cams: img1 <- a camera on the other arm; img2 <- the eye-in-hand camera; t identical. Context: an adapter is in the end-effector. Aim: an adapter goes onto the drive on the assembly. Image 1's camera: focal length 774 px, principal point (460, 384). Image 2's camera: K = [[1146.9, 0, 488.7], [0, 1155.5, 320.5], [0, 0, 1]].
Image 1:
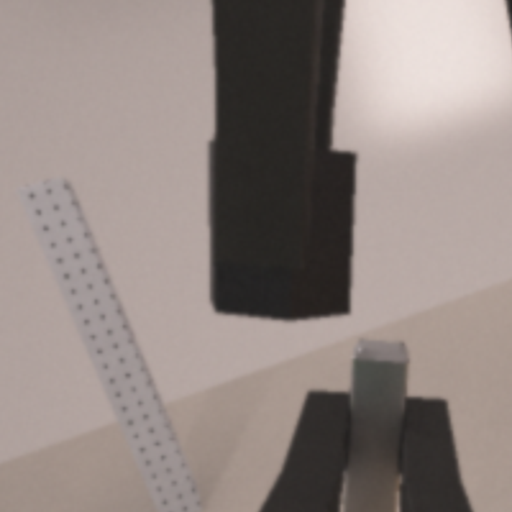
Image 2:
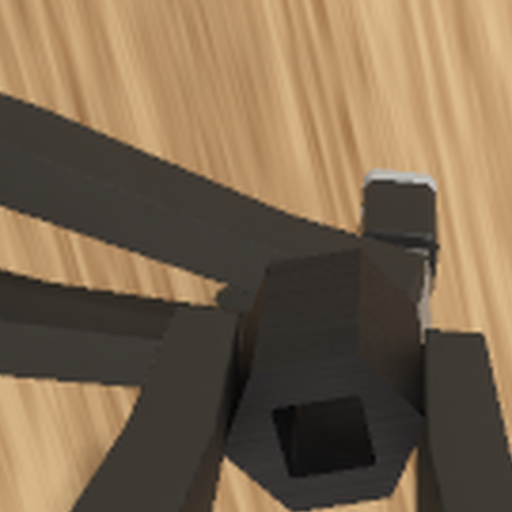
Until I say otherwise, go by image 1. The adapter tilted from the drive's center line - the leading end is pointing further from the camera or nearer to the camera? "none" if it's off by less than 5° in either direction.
none

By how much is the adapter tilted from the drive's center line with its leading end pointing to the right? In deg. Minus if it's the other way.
1

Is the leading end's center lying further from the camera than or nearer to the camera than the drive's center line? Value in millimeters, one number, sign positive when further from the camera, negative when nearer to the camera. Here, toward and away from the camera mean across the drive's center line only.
-12.1

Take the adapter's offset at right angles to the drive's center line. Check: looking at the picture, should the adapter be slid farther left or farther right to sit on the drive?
Farther right

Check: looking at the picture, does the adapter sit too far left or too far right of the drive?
Too far left

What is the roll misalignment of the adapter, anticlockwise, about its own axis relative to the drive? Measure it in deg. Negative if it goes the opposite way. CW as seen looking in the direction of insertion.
16

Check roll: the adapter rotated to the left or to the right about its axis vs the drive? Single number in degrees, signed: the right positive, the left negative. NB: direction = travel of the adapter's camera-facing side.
16

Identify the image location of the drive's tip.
(381, 345)

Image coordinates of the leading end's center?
(279, 307)

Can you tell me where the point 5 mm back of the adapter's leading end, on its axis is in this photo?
(279, 282)

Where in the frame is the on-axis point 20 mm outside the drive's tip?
(387, 257)

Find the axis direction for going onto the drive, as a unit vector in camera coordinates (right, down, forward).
[-0.10, 0.96, 0.28]

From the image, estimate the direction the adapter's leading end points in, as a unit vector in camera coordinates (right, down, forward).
[-0.08, 0.96, 0.26]

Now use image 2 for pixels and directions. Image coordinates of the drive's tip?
(397, 397)

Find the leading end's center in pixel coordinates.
(330, 322)

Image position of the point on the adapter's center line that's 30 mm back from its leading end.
(324, 430)

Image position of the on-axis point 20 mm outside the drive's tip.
(397, 466)

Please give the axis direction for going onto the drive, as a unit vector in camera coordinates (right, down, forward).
[-0.07, -0.54, 0.84]

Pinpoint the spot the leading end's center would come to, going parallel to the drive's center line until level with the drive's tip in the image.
(333, 292)

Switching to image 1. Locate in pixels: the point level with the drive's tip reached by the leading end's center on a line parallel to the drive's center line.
(277, 352)

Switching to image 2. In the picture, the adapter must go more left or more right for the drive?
More right

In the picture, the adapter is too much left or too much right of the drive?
Too much left
